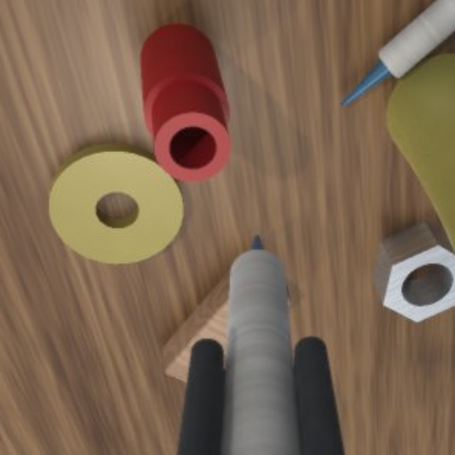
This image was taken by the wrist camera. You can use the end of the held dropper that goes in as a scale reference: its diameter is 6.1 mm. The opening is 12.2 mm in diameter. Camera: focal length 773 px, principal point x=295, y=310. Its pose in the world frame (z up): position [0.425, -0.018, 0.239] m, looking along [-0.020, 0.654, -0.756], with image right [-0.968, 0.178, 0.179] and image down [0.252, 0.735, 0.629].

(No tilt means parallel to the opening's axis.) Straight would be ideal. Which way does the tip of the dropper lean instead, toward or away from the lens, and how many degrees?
Away from the lens, 13°
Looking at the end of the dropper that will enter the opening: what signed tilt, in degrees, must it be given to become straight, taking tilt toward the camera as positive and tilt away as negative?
13°
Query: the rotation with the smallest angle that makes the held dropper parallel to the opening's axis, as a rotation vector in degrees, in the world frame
[-14, -5, 0]
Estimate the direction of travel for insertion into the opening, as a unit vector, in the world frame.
[0.00, 0.00, -1.00]
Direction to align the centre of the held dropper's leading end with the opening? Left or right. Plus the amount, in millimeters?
Left, 11 mm
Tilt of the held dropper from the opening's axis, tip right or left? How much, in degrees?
Right, 6°
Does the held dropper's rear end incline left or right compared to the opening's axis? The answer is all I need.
Left
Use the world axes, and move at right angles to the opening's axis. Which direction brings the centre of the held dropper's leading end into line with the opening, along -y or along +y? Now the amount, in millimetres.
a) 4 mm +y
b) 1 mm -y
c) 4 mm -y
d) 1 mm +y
c
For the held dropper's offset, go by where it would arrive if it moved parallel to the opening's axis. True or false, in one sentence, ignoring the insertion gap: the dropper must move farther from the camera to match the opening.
False, it must not move farther from the camera.
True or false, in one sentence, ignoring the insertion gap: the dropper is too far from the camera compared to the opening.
True, it is too far from the camera.
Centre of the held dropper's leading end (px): x=257, y=237
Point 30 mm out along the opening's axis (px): x=203, y=210
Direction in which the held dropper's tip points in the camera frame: [-0.05, -0.46, 0.89]
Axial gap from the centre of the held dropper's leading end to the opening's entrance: 40 mm
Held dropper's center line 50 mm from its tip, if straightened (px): x=298, y=399
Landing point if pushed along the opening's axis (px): x=235, y=152
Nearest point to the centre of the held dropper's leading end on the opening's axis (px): x=207, y=234
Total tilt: 14°
